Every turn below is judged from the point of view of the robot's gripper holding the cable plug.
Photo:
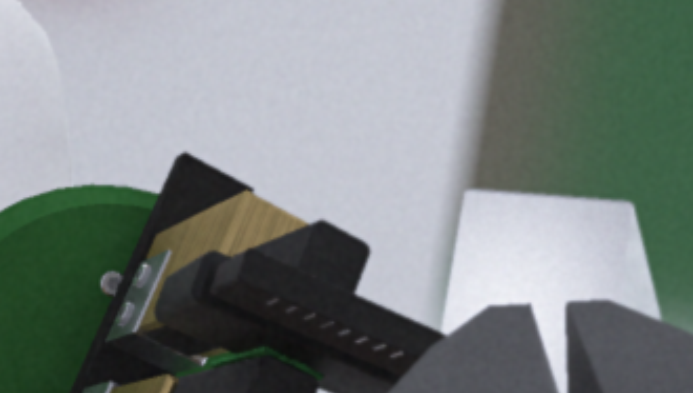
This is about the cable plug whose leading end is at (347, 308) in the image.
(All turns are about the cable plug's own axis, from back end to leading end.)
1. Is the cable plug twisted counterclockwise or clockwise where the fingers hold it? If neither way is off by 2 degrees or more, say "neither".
Clockwise
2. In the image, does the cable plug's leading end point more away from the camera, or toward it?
Toward
